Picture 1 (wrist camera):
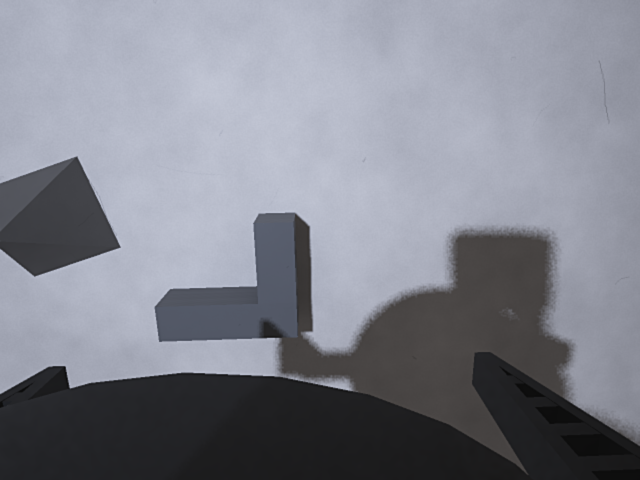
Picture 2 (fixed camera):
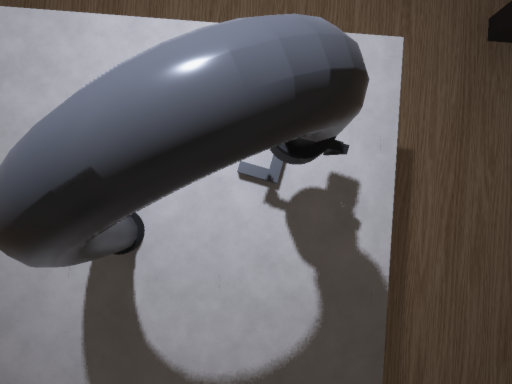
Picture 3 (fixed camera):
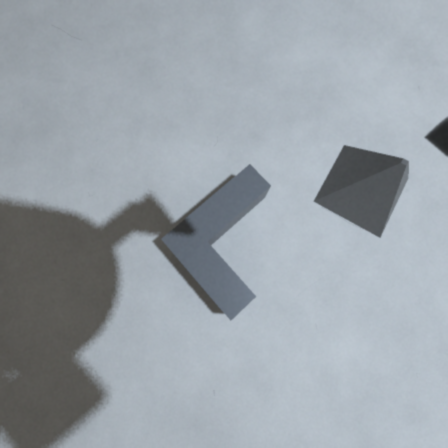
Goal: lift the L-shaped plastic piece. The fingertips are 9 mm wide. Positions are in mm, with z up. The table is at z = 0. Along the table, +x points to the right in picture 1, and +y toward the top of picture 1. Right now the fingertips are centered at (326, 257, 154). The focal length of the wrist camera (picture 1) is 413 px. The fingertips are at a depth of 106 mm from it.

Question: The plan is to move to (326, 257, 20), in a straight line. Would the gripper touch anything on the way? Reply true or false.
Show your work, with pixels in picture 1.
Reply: Path of the gripper's tip: (273, 375) to (291, 241)
Height above the table: 154 mm to 20 mm
Nothing is in the way.
Answer: false
